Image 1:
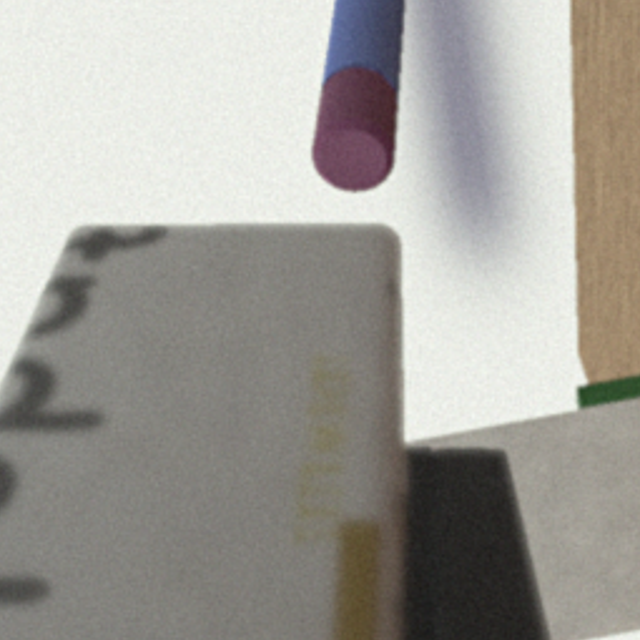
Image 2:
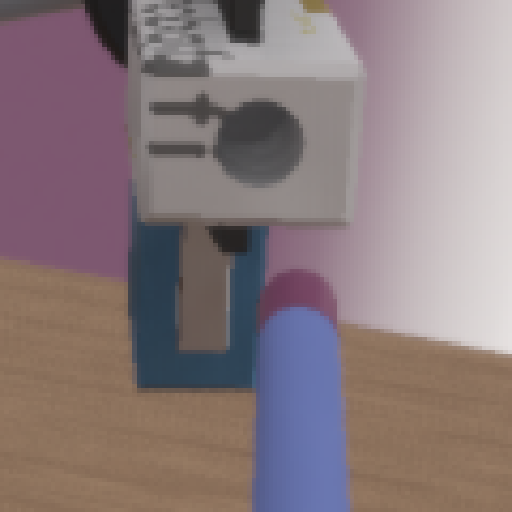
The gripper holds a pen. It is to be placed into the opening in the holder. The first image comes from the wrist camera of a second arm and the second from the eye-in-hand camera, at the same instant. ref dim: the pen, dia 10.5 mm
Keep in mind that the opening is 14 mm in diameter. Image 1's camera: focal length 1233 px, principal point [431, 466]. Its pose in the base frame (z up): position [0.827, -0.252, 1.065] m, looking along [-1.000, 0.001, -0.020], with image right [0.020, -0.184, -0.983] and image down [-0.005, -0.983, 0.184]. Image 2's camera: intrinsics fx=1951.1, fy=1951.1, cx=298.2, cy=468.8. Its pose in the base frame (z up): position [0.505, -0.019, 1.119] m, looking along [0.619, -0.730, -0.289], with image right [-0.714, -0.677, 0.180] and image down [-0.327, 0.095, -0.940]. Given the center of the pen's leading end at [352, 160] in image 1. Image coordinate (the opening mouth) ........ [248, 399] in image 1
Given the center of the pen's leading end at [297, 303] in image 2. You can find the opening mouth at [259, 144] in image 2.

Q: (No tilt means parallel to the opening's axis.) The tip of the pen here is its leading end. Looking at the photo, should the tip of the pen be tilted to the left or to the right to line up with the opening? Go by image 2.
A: To the left.
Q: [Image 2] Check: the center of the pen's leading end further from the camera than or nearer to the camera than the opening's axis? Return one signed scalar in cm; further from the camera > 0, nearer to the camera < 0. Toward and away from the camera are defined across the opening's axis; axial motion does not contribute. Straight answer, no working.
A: 0.71
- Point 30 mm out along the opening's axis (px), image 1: [277, 239]
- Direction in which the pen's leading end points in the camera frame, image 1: [-0.01, 0.71, -0.71]
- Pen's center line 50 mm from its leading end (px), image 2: [300, 467]
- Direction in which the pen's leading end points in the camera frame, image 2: [-0.01, -0.44, 0.90]
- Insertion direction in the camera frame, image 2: [-0.11, -0.43, 0.90]
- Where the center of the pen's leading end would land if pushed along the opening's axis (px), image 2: [260, 190]
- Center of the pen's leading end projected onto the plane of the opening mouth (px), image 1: [330, 404]
